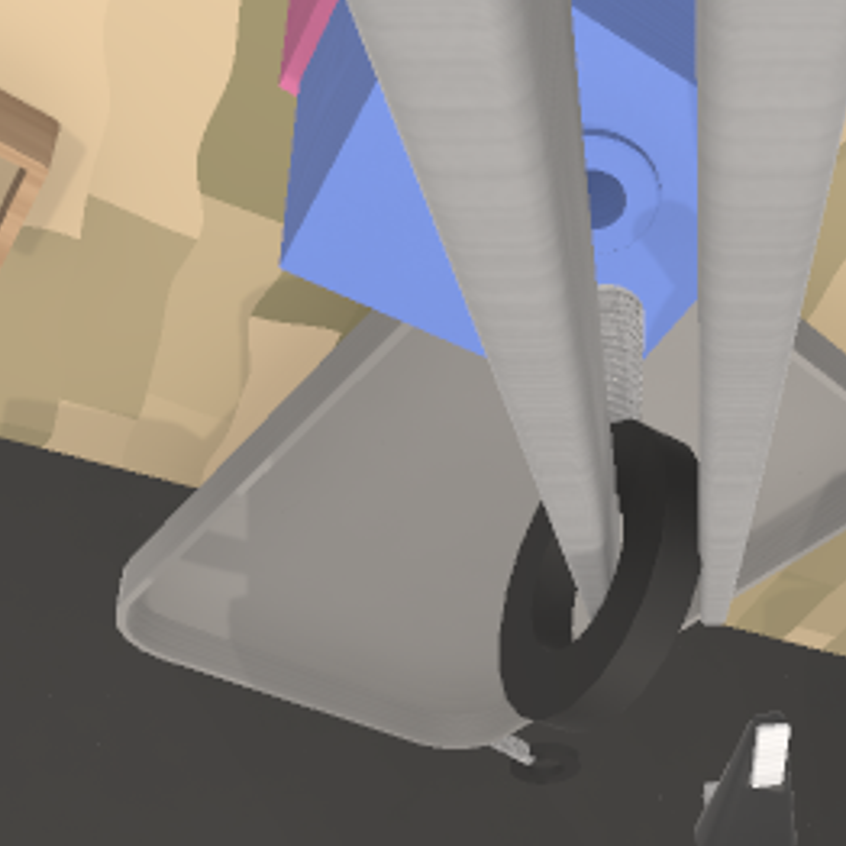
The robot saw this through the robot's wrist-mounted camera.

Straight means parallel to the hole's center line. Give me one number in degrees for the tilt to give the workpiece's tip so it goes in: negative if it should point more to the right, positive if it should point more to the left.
+6°
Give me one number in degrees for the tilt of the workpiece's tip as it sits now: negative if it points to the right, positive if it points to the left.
-6°
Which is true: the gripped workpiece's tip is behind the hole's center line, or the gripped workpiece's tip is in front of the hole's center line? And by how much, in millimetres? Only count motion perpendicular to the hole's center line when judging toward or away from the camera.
3.7 mm in front
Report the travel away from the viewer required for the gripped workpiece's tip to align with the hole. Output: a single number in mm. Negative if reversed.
3.7
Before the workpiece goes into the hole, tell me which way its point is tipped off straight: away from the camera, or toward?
Toward
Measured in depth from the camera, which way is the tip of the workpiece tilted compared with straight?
Toward the camera
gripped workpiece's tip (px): (609, 309)
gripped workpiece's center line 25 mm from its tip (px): (600, 490)
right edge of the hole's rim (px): (626, 198)
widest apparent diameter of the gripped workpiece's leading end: 69 px
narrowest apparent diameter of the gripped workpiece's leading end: 51 px
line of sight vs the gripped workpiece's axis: 45°
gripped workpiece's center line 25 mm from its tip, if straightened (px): (623, 483)
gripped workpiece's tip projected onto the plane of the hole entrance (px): (597, 173)
